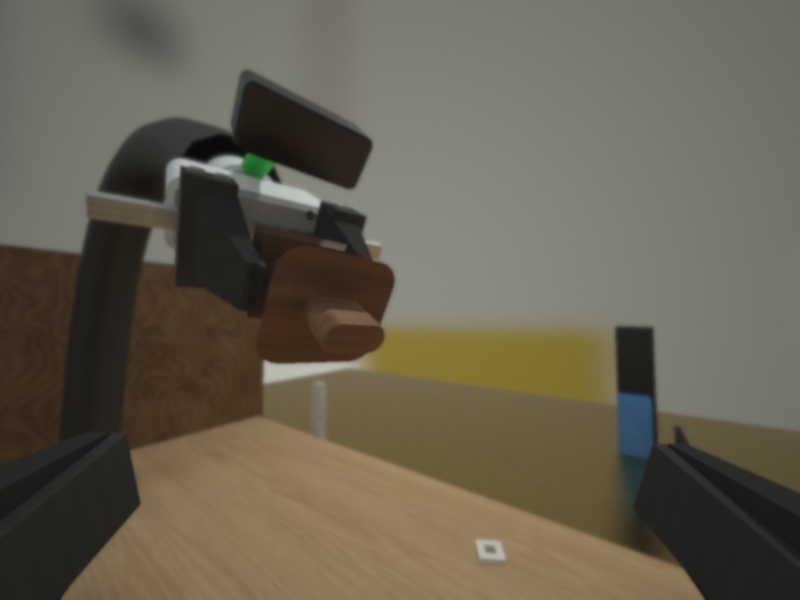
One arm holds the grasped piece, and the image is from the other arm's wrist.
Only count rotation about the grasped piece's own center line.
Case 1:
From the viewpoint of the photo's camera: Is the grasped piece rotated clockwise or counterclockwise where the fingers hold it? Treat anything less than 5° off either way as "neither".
neither
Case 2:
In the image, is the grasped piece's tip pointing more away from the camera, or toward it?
toward
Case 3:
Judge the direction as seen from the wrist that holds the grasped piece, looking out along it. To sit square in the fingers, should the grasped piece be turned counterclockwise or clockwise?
clockwise
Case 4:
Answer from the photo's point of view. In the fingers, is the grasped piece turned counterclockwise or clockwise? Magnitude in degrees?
clockwise, 4°
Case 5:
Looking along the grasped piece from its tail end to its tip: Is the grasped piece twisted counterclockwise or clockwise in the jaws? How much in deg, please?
counterclockwise, 4°
